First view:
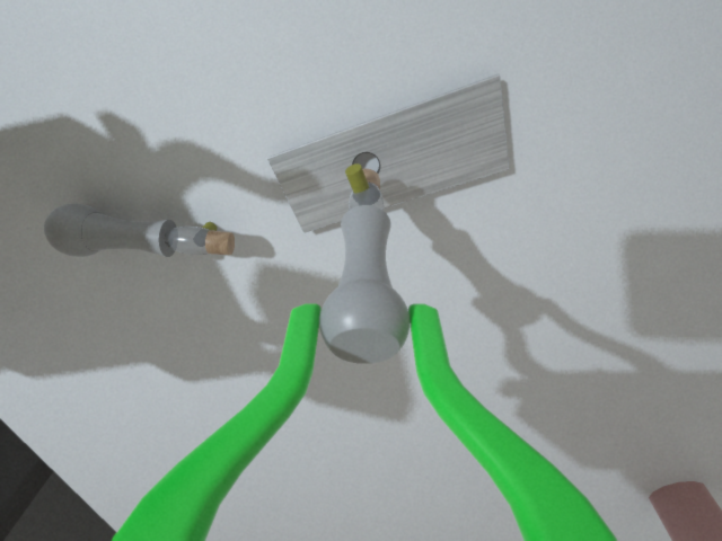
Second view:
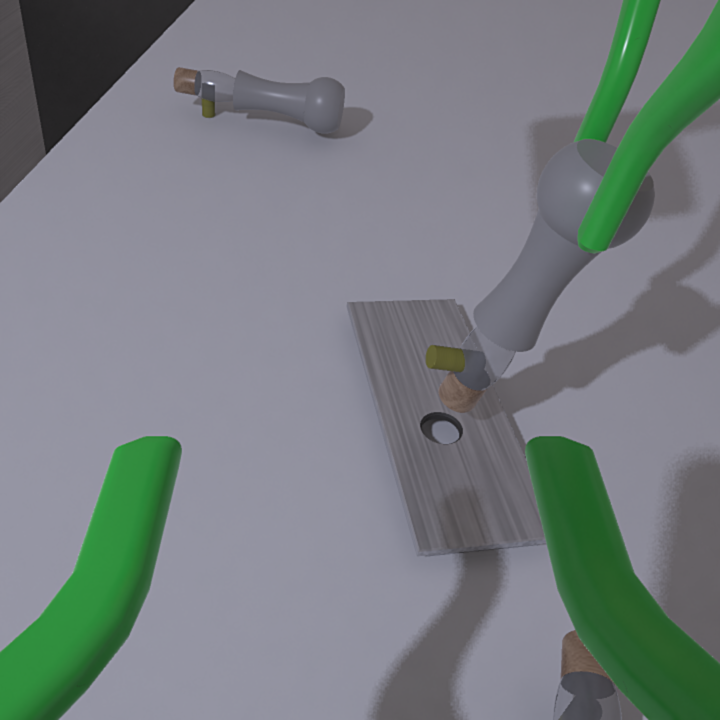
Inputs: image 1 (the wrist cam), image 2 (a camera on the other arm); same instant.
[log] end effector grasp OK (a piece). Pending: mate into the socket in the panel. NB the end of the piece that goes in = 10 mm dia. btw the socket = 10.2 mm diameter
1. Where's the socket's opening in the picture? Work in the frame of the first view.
(366, 166)
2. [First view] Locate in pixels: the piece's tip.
(366, 180)
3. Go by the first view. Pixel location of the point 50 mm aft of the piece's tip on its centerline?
(365, 283)
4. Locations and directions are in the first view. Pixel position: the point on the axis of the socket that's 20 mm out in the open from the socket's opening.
(366, 184)
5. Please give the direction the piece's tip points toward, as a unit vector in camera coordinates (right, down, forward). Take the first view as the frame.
[0.01, -0.74, 0.67]
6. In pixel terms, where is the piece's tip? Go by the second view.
(456, 398)
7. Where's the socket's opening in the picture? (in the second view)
(441, 427)
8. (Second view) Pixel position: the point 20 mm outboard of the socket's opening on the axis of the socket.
(457, 372)
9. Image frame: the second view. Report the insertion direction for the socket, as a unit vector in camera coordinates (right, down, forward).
[-0.11, 0.73, 0.68]
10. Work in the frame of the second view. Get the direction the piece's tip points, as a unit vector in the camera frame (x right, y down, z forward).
[-0.34, 0.66, 0.67]
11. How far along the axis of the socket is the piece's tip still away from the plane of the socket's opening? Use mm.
11.4 mm
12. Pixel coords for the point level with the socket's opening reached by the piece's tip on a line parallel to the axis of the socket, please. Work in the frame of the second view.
(447, 428)
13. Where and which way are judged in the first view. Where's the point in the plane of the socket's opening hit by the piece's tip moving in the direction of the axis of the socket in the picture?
(366, 170)
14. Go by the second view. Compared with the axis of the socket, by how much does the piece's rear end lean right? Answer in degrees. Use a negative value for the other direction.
14
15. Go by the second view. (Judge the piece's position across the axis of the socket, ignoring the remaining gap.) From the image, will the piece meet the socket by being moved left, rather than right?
Yes
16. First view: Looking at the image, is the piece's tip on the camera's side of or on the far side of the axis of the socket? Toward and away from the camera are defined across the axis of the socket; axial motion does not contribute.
far side
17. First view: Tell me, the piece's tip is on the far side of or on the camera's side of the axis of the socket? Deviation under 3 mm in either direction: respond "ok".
ok
